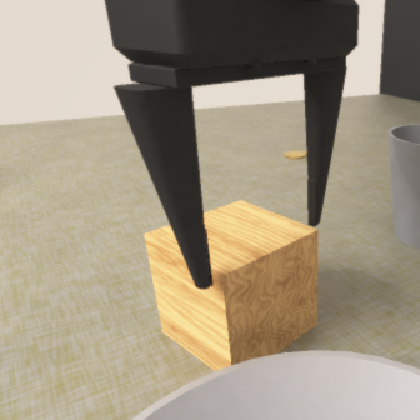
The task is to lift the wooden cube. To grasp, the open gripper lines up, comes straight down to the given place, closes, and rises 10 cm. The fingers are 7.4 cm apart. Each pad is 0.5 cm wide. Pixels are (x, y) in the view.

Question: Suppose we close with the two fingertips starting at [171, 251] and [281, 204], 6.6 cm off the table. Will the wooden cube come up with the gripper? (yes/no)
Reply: no
